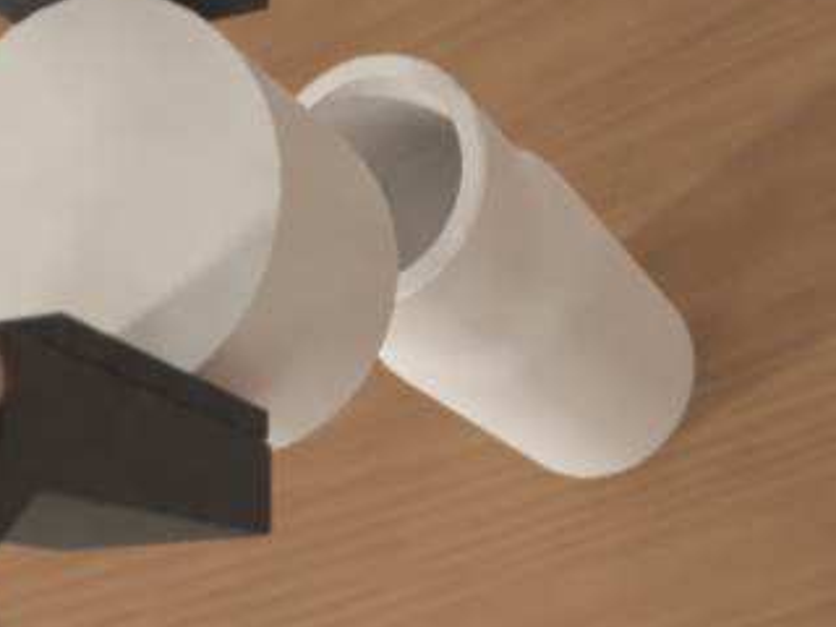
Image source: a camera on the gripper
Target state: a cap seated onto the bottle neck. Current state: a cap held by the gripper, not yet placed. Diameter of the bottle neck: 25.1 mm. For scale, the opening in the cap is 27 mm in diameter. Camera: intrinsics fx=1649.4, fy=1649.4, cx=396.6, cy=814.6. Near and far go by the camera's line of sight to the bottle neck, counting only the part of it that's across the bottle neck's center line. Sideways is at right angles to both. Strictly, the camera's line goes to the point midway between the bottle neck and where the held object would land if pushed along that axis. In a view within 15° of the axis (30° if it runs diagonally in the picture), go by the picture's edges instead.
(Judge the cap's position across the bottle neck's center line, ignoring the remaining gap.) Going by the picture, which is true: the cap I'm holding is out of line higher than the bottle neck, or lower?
lower
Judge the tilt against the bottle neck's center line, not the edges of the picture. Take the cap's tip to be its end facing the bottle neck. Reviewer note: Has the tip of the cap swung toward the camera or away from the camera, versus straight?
The tip has swung 5.3° away from the camera.
